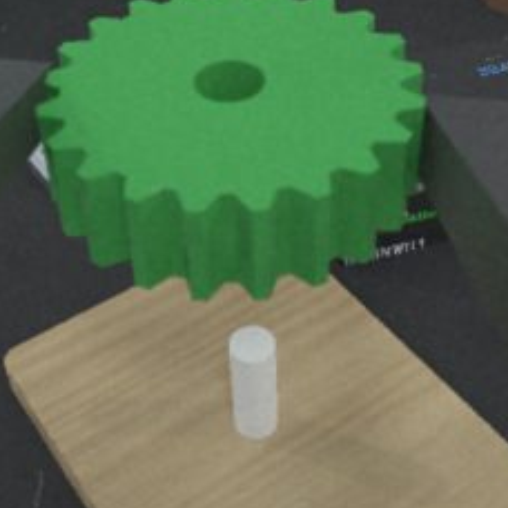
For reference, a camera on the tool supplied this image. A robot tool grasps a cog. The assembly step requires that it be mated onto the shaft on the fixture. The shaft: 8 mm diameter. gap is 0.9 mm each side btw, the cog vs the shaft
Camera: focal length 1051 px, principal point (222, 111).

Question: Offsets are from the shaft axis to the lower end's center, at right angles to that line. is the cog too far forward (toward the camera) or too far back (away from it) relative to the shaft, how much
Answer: too far forward, 5.8 mm

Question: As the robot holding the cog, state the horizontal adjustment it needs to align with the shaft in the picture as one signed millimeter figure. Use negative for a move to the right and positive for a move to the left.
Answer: -1.4 mm

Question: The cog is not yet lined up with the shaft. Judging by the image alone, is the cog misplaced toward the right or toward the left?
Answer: Toward the left
